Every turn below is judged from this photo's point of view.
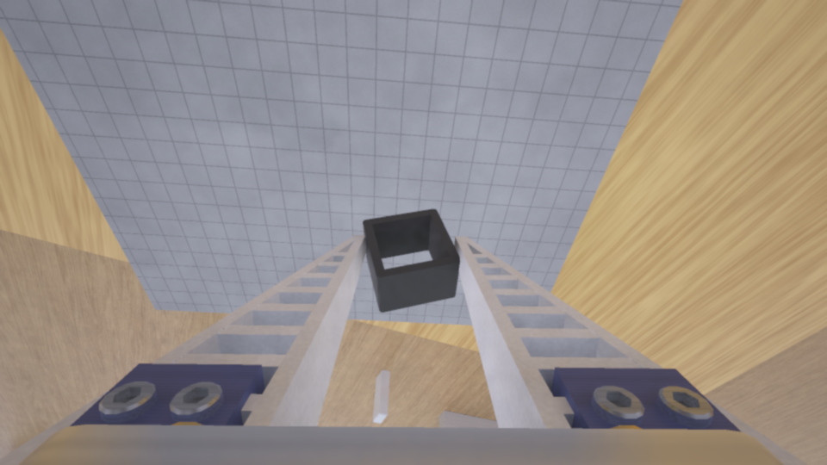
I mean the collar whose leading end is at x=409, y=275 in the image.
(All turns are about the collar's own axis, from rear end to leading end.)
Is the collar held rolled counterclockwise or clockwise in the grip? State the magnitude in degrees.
Counterclockwise, 15 deg
